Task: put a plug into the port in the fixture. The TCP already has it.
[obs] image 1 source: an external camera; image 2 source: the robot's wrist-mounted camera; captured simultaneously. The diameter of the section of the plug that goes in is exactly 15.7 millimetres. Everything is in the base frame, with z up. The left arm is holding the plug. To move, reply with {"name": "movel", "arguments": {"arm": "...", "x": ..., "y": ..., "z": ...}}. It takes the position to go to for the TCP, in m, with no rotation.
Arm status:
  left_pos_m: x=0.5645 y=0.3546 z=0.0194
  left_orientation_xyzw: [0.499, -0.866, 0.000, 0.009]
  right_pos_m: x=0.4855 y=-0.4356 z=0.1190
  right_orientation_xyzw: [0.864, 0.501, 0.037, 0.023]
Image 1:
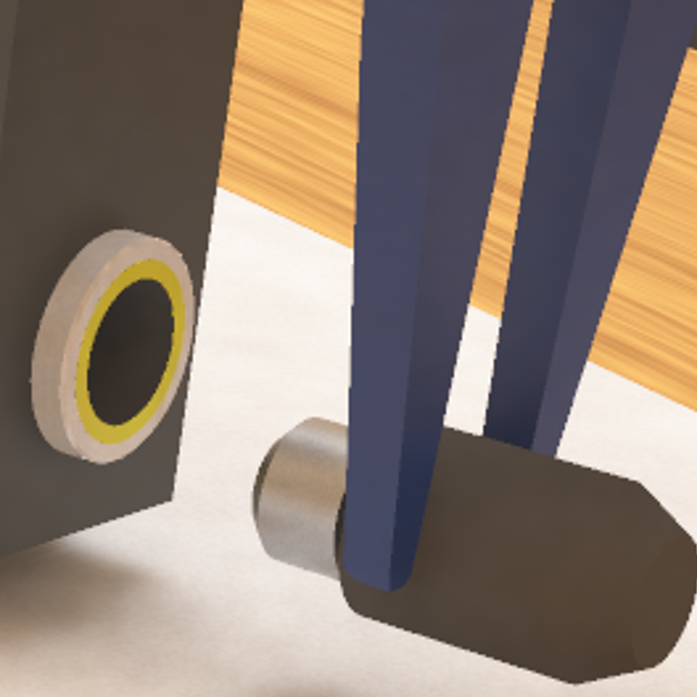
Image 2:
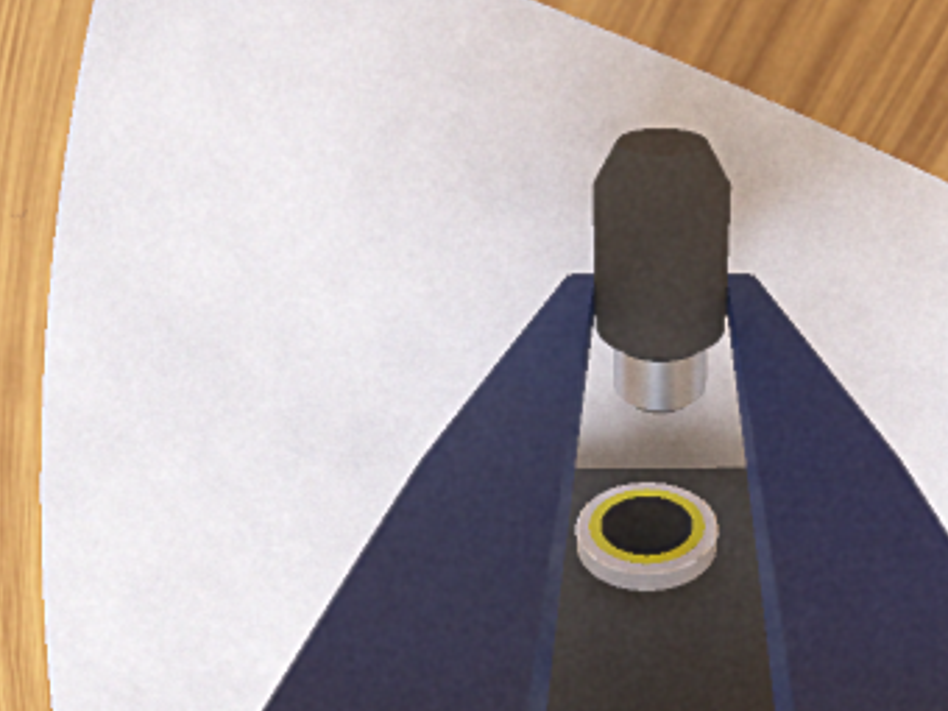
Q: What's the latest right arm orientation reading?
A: [0.864, 0.501, 0.037, 0.023]
